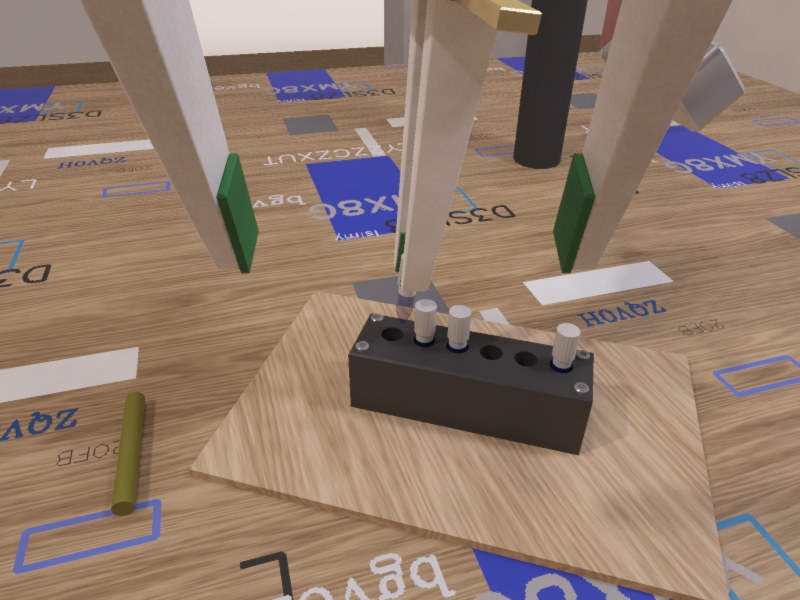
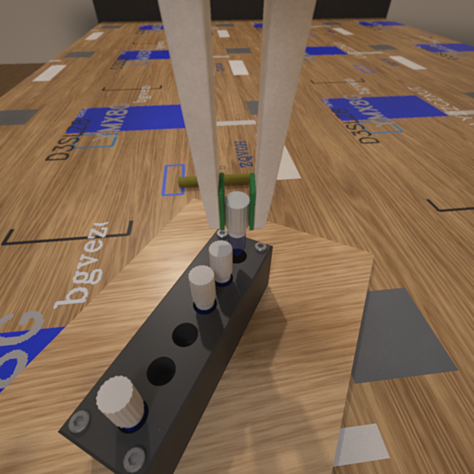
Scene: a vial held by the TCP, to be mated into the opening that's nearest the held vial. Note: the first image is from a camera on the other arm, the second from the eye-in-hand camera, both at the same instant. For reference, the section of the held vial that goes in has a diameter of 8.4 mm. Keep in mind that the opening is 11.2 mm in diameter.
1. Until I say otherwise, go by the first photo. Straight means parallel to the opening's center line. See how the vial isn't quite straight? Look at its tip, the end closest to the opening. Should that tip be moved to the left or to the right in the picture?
Right
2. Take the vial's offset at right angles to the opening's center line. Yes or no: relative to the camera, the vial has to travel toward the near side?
Yes
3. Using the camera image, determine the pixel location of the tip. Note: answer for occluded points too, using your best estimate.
[402, 322]
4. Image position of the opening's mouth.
[392, 334]
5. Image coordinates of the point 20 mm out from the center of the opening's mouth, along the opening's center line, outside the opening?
[392, 301]
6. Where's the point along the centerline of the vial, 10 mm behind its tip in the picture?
[404, 306]
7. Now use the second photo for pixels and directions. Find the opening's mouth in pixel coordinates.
[236, 255]
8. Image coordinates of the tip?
[236, 254]
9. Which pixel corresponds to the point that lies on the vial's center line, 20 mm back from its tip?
[236, 228]
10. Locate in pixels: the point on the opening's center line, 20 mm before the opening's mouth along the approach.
[236, 228]
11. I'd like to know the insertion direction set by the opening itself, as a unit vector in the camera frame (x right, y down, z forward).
[0.00, 0.72, 0.69]
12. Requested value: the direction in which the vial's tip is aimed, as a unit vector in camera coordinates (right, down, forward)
[0.00, 0.63, 0.78]
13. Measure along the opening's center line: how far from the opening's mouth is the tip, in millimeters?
6.6 mm
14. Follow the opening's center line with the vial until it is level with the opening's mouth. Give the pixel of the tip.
[236, 262]
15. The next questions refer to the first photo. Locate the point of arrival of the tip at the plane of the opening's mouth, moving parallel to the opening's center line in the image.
[401, 333]
